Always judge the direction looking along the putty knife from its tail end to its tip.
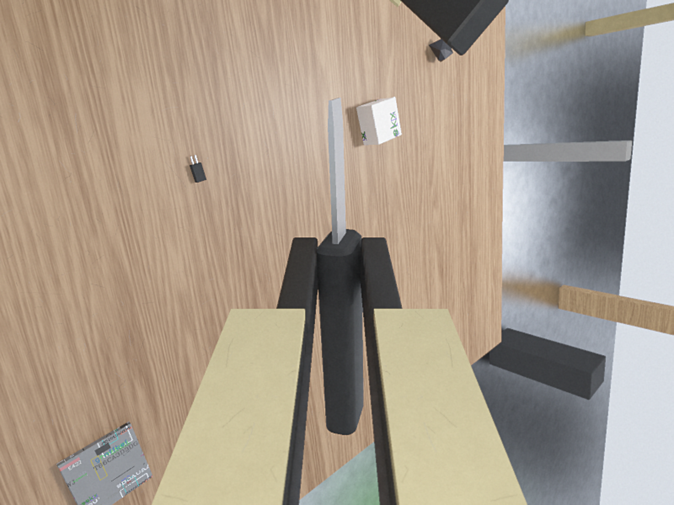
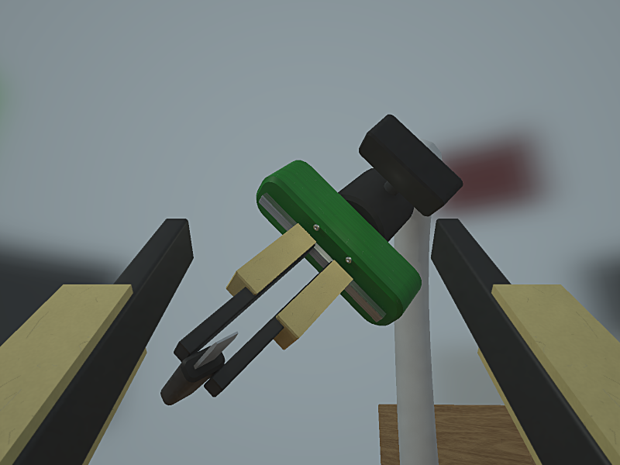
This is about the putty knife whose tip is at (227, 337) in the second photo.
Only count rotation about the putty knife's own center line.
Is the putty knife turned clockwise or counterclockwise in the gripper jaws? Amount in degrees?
15 deg counterclockwise

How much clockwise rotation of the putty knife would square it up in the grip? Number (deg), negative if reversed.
15
